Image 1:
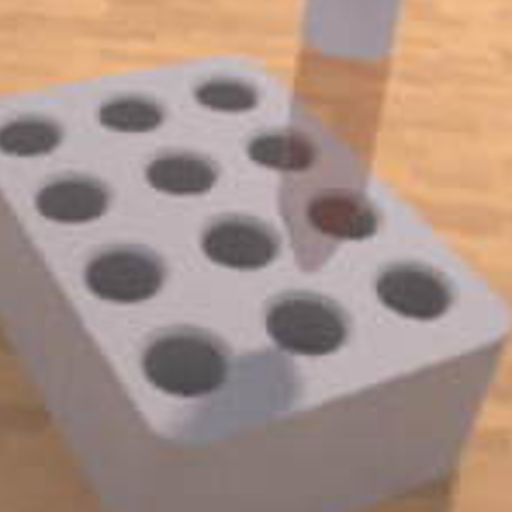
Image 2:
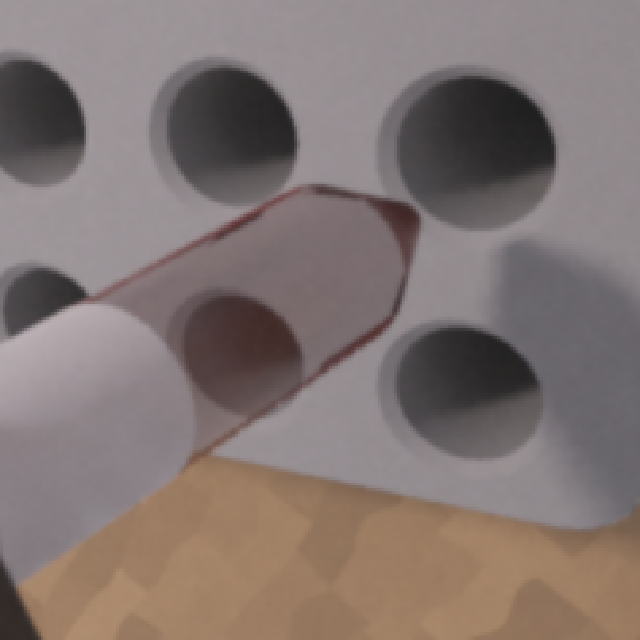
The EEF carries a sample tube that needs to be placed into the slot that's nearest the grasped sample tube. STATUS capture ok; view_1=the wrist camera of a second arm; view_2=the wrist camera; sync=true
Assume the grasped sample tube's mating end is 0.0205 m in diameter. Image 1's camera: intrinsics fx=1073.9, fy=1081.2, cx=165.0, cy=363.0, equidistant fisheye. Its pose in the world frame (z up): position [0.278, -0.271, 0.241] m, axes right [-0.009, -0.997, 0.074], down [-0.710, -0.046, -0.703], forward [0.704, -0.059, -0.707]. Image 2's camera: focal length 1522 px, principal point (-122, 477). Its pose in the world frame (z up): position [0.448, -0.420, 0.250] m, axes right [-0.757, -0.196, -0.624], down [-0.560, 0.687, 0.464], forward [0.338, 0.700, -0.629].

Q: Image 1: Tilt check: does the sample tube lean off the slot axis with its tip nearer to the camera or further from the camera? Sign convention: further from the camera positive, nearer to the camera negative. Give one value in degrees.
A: -6
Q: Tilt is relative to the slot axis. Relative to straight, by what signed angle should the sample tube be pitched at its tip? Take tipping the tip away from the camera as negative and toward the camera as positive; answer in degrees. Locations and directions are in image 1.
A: -6°
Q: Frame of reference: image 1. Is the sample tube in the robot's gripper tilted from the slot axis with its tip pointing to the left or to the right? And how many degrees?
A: right, 2 degrees
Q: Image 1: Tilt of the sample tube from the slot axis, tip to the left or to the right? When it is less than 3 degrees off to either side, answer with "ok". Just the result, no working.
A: ok
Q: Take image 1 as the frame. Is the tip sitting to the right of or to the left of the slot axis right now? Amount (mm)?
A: left, 3 mm
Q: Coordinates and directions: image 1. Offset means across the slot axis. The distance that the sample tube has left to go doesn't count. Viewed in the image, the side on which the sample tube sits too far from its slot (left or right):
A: Left
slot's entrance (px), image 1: (307, 321)
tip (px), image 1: (308, 267)
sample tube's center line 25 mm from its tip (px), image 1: (324, 179)
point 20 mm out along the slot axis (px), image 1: (320, 262)
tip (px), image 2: (402, 221)
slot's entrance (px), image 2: (468, 160)
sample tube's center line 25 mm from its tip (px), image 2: (295, 286)
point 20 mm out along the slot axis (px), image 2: (406, 214)
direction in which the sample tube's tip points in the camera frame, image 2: [0.70, -0.40, 0.59]
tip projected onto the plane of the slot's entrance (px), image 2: (456, 174)
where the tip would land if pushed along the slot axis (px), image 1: (297, 319)
